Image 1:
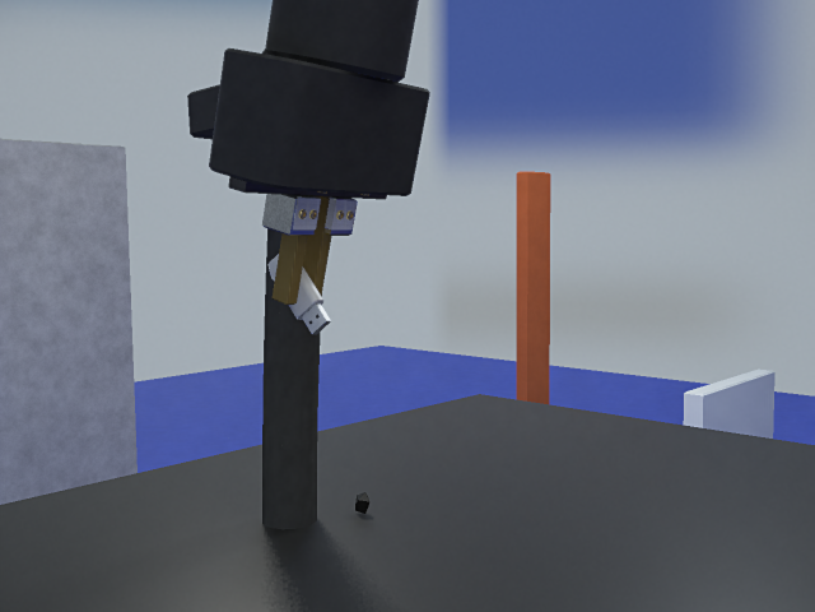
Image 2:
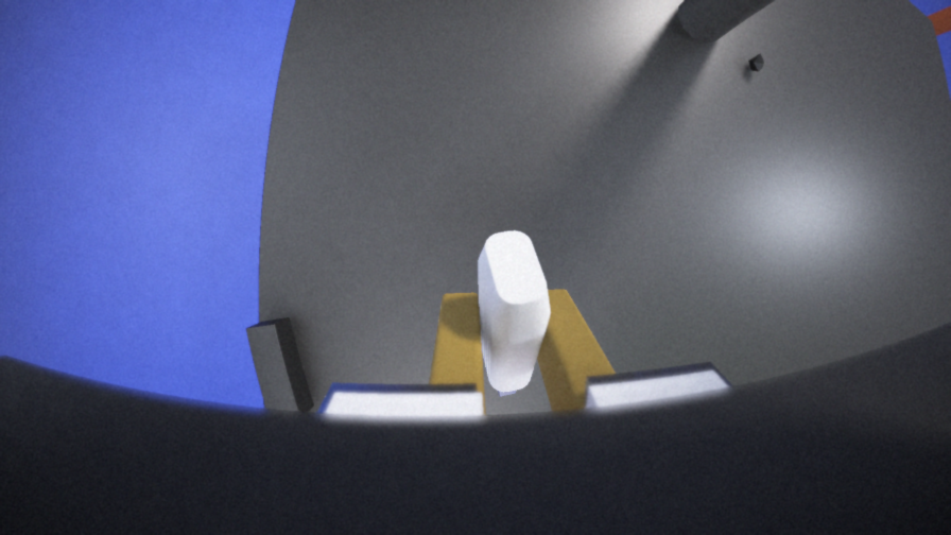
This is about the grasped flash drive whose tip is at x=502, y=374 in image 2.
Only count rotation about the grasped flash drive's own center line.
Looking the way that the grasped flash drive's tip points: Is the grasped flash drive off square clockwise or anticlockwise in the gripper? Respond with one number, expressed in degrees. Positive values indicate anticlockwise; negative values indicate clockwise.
+10
